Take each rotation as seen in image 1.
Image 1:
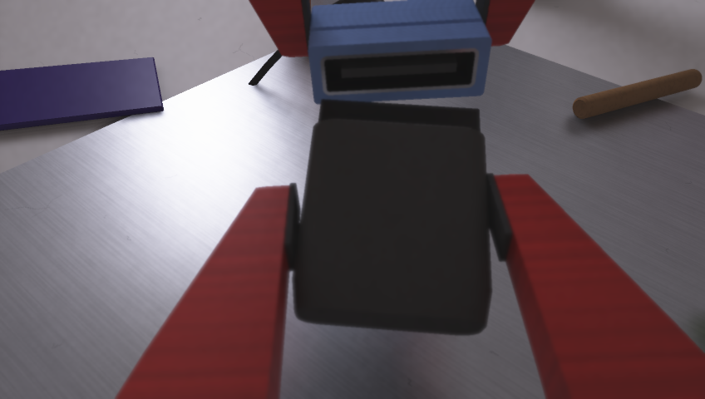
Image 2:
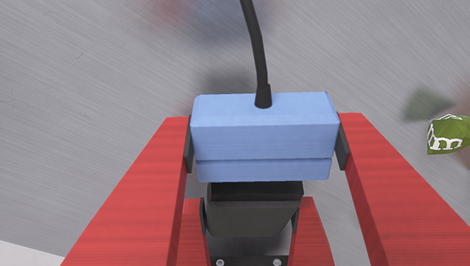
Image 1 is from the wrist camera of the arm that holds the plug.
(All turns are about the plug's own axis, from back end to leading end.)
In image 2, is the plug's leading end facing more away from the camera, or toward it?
toward

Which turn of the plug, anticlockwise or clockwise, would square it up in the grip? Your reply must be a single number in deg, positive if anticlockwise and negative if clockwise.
2
